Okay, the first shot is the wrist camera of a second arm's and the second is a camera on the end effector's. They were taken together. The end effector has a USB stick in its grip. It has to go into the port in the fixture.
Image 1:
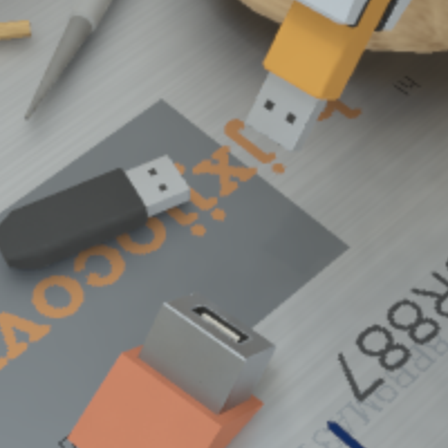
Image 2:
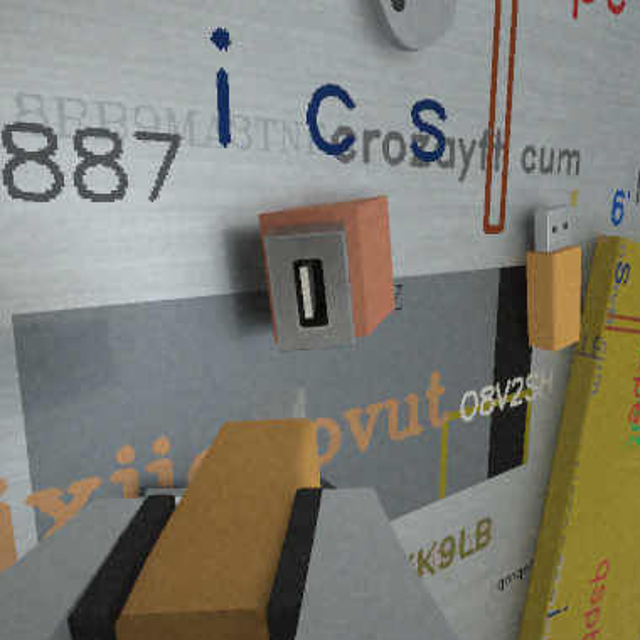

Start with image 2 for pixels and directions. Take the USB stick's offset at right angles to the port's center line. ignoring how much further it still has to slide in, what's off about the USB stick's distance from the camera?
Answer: it's too far
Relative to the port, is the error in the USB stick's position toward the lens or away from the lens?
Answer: Away from the lens
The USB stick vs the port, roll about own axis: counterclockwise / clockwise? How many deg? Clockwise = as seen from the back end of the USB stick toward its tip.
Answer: clockwise, 2°
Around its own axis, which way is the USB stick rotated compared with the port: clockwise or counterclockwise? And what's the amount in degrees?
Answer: clockwise, 2°
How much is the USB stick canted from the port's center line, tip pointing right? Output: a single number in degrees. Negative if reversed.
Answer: 3
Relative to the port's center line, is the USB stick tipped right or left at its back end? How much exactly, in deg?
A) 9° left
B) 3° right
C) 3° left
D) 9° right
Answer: C
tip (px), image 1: (272, 137)
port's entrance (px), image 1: (220, 324)
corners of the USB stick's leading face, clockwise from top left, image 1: (243, 122), (253, 122), (300, 151), (291, 152)
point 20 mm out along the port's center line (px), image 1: (260, 243)
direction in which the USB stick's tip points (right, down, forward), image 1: [-0.40, 0.84, 0.37]
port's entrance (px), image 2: (310, 293)
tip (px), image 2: (289, 429)
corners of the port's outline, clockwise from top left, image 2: (292, 260), (321, 258), (328, 325), (300, 328)
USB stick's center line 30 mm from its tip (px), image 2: (238, 586)
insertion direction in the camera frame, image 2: [-0.08, -0.30, 0.95]
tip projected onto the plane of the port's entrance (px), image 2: (309, 336)
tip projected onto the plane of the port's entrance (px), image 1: (193, 302)
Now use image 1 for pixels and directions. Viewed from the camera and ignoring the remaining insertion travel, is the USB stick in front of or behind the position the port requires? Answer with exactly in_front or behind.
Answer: behind
